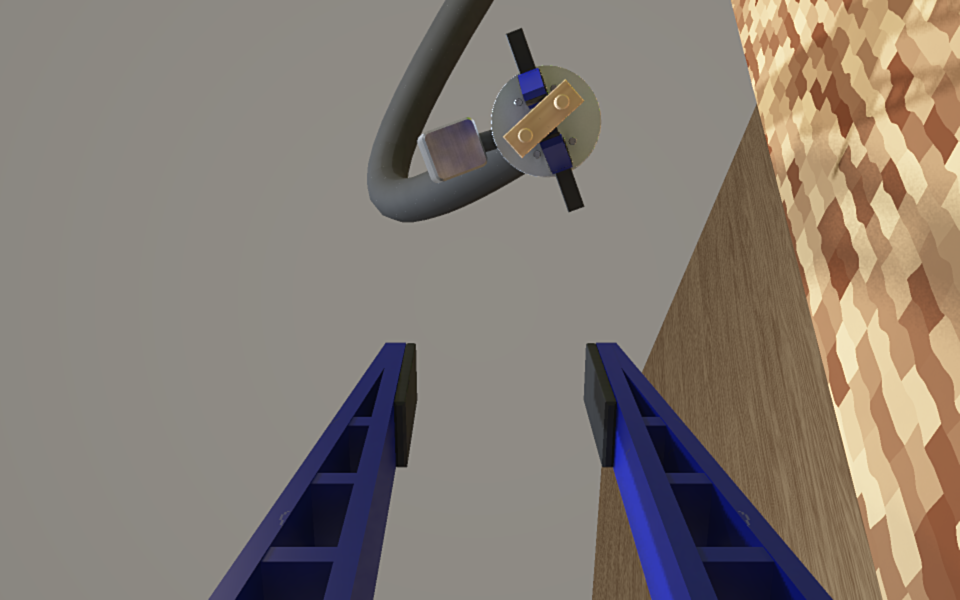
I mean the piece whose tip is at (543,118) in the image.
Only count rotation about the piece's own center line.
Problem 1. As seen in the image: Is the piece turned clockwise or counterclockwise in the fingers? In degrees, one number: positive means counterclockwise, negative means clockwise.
22
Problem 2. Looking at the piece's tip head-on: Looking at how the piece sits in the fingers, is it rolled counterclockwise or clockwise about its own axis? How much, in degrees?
22° counterclockwise
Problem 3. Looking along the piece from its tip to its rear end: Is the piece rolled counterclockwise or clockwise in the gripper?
counterclockwise
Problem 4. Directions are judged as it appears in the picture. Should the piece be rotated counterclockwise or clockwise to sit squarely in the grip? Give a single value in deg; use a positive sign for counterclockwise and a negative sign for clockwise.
-22
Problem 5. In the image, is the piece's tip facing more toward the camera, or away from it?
toward
